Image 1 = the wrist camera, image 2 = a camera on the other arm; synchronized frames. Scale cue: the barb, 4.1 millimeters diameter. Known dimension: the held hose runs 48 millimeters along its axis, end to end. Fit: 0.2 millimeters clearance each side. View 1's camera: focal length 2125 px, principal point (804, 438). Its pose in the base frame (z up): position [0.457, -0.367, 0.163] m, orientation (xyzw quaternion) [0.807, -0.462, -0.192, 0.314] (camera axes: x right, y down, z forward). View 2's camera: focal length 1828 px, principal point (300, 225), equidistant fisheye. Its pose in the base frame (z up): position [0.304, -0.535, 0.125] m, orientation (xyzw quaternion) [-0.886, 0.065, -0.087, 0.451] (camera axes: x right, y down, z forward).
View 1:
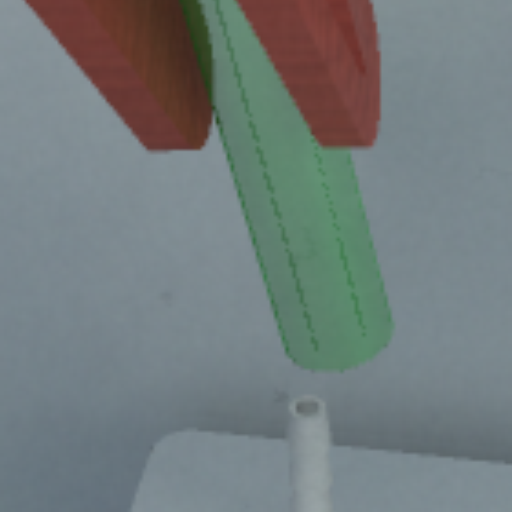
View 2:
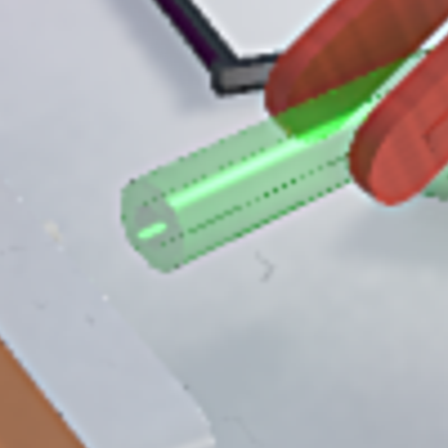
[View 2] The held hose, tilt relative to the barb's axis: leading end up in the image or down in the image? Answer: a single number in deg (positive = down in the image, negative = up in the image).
7
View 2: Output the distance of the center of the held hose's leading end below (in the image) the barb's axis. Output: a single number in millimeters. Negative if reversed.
1.9
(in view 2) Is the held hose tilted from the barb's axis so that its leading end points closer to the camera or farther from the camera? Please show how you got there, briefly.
Leading end at (149, 226)
20 mm back along its center line: (293, 158)
If it were straight, that would be at (316, 177)
The difference has a component of 13.2 px farther from the camera
At about 4.85 px/mm, that's 13.2 / 4.85 = 2.7 mm
Its tail end leans asin(2.7 / 20) = 8° that way, so its leading end points closer to the camera
Answer: closer
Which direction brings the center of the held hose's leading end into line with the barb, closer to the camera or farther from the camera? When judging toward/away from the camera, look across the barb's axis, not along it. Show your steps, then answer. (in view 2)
View 2: leading end at (149, 226), barb at (53, 235)
View 1: leading end at (339, 337), barb at (307, 407)
Let g be the gap along the axis, d the offset away from view 2's camera, and s the offset downward in view 2
s ≈ 1.9 mm
In view 2 it looks 9.4 mm out along the axis: 0.92 g - 0.38 d = 9.4
In view 1 it looks 6.1 mm out along the axis: 0.73 g + 0.54 d + 0.42 s = 6.1
Solving: g = 9.2 mm, d = -2.6 mm
Answer: farther
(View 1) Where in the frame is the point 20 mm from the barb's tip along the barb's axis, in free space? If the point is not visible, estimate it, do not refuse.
(300, 236)
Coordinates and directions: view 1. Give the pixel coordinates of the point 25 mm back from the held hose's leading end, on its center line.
(275, 105)
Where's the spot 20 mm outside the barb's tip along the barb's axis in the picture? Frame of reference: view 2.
(226, 184)
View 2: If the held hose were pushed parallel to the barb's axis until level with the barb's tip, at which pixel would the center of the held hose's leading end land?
(68, 250)
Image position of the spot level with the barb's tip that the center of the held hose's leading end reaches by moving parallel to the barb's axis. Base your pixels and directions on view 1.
(341, 412)
